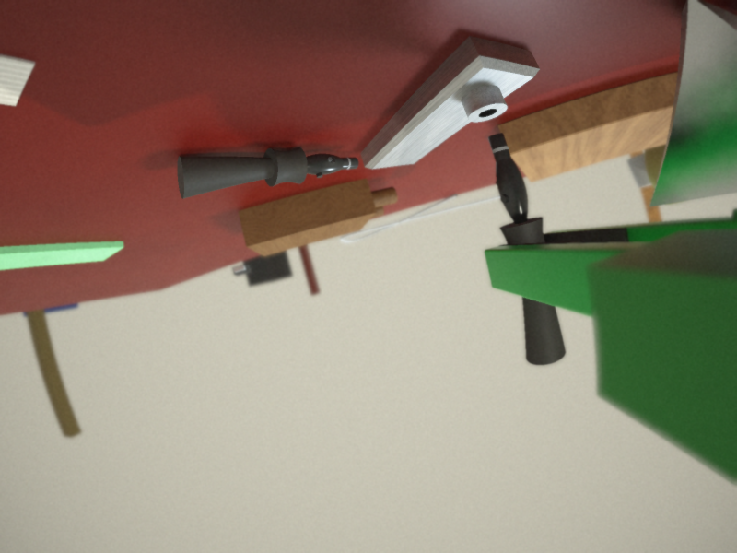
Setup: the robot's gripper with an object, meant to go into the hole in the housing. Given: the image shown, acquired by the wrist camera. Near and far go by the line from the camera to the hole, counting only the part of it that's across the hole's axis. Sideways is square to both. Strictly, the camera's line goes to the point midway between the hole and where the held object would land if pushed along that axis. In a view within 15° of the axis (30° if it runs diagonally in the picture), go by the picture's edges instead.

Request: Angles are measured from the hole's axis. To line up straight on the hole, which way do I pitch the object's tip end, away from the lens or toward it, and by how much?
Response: Away from the lens, 7°
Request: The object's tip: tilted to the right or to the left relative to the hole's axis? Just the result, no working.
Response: Right
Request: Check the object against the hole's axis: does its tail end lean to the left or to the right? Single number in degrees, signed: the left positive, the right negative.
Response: 2
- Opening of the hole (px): (487, 113)
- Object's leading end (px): (495, 135)
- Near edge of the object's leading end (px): (495, 134)
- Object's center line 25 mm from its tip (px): (523, 233)
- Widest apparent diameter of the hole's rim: 18 px
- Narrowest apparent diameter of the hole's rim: 6 px
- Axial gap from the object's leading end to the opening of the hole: 6.5 mm
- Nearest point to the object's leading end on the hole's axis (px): (496, 136)
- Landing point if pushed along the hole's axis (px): (486, 111)
